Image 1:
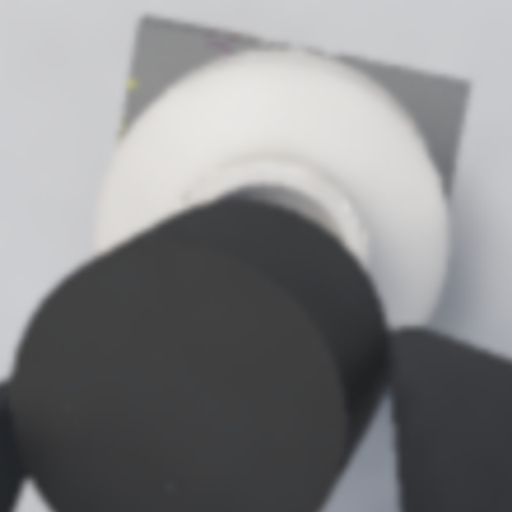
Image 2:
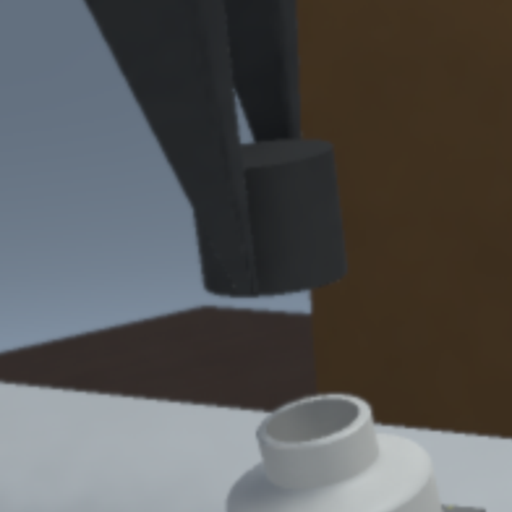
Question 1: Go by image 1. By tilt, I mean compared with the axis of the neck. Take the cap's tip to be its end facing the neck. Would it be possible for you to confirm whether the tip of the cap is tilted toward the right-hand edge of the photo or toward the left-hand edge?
It is tilted toward the right-hand edge.
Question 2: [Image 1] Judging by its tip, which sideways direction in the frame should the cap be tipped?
Left
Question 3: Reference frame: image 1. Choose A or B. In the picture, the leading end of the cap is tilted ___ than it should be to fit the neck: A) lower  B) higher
A
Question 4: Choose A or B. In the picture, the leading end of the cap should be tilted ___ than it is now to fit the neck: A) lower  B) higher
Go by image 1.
B
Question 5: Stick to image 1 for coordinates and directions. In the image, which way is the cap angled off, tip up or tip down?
Tip down
